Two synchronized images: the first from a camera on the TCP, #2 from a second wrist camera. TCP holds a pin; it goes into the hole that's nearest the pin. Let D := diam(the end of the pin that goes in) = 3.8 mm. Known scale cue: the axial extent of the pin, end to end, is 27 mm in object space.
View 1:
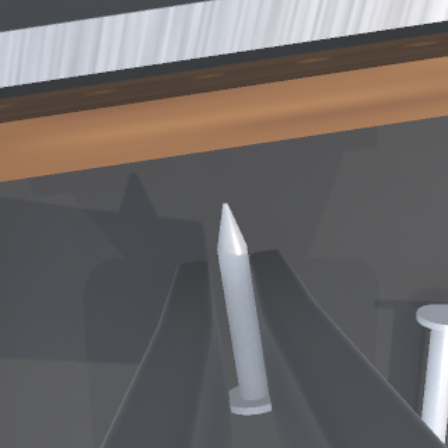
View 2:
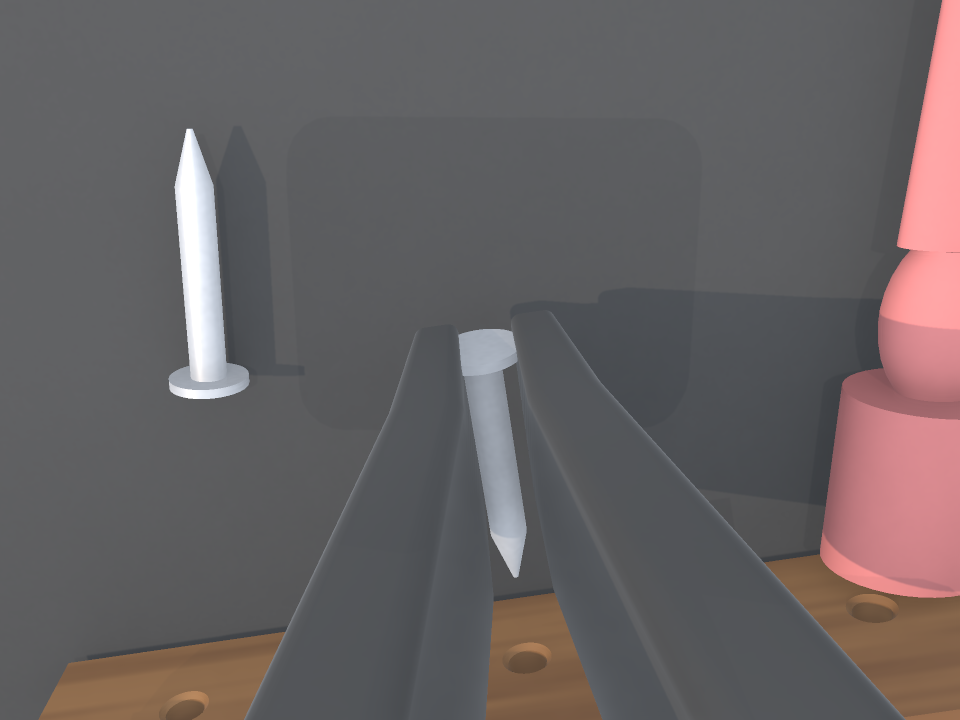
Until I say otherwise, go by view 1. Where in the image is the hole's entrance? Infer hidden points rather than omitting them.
[214, 124]
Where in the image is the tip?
[225, 203]
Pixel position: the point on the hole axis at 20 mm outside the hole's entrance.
[237, 279]
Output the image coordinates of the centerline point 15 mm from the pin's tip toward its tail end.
[242, 316]
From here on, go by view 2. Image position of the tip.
[515, 575]
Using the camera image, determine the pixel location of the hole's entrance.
[526, 657]
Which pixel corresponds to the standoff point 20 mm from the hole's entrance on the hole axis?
[502, 495]
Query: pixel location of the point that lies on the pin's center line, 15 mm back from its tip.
[496, 454]
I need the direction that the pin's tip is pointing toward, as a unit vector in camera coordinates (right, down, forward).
[0.15, 0.90, 0.41]
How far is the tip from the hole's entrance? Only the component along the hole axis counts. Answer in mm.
10 mm
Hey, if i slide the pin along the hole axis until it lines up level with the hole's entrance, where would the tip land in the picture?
[527, 654]
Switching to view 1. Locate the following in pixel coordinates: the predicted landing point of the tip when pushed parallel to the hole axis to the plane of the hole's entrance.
[213, 123]
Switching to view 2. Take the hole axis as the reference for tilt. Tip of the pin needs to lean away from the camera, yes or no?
No
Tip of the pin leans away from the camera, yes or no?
Yes
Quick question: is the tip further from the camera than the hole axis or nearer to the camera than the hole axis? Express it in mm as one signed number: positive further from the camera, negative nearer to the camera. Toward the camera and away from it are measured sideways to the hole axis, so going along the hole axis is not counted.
1
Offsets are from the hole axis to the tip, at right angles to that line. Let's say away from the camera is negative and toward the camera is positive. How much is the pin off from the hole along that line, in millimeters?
-1 mm
